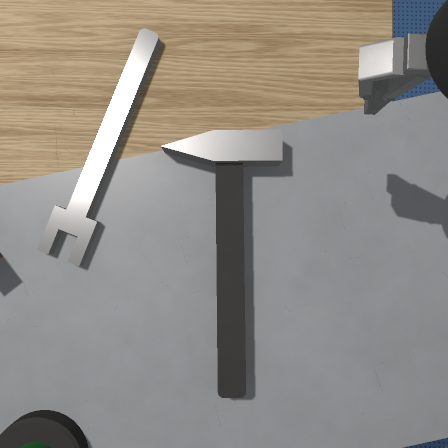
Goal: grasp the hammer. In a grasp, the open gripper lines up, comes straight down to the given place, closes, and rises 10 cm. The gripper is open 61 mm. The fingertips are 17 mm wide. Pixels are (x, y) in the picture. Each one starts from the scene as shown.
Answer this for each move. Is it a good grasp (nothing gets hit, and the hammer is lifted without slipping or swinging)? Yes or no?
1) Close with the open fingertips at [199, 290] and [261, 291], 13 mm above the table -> No
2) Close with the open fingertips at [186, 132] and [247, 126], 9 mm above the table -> No
